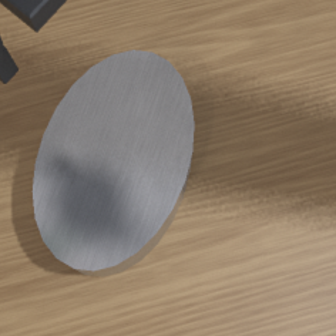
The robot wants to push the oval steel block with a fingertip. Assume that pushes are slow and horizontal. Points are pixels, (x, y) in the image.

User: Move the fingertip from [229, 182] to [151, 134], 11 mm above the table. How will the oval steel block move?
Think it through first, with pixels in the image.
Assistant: In the image, it goes mostly left.
The center of mass is at [117, 168].
The push's line passes above the center of mass.
Pushing left, above the center of mass, turns it counterclockwise.
Answer: It slides, and turns counterclockwise by about 25° (seen from above).
